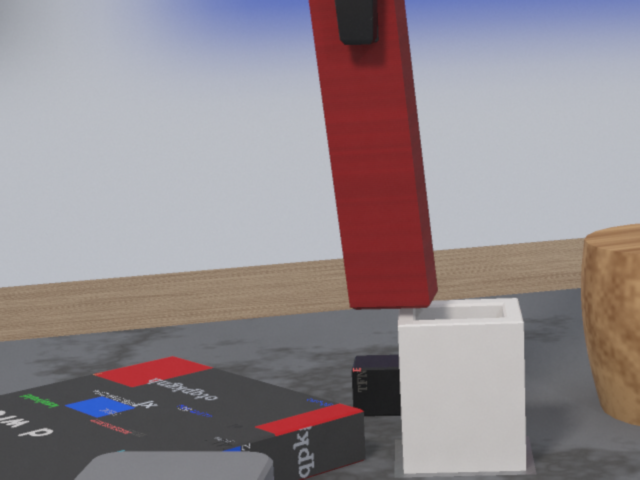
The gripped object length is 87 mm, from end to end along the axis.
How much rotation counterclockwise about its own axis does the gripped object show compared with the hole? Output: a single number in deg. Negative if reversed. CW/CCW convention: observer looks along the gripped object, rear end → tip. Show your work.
Across its tip, its midline runs from (359, 304) to (430, 302)
Matched to the hole, that would run from (358, 307) to (430, 299)
So it's rolled about 13° clockwise
=> -13

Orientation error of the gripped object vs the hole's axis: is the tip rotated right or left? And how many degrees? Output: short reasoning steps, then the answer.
Tip at (394, 303)
50 mm back along its center line: (371, 120)
If it were straight, that would be at (387, 117)
The difference has a component of 15.1 px left
At about 3.9 px/mm, that's 15.1 / 3.9 = 3.9 mm
Its rear end leans asin(3.9 / 50) = 4° that way, so its tip points right
=> Right, 4°

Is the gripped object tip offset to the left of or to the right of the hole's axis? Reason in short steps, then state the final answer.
Tip at (394, 303), hole at (459, 311)
Gap along the axis ≈ 2.9 mm
Pushed straight in, it lands at (395, 313)
Its miss has a component of 64.2 px left
Scale that way ≈ 3.77 px/mm
Offset = 64.2 / 3.77 = 17.0 mm
=> Left

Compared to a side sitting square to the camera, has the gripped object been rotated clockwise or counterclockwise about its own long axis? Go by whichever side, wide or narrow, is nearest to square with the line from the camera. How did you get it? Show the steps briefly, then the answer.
Across its tip, its midline runs from (359, 304) to (430, 302)
Square to the camera, that would run from (358, 307) to (430, 298)
So it's rolled about 16° clockwise
=> Clockwise

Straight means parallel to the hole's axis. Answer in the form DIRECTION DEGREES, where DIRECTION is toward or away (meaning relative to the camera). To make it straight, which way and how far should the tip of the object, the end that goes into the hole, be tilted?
toward 3

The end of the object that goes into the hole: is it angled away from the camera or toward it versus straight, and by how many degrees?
Away from the camera, 3°

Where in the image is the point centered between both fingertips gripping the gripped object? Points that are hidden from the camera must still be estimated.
(368, 38)
